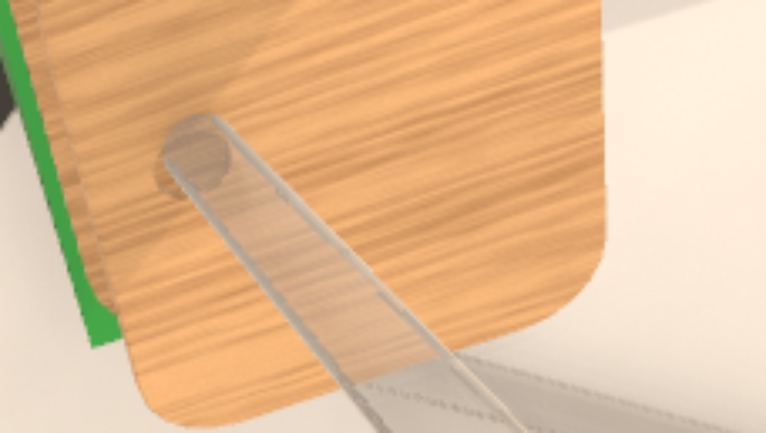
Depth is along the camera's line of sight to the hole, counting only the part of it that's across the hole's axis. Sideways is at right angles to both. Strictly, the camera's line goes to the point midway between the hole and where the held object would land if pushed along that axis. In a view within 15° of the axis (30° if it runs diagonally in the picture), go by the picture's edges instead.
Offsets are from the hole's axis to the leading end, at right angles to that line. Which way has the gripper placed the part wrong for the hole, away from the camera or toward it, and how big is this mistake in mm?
Toward the camera, 4 mm.

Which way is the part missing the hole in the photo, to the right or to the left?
It's missing it to the right.

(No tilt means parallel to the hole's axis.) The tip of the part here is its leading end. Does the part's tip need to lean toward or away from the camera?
It needs to lean toward the camera.

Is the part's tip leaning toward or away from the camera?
It's leaning away from the camera.
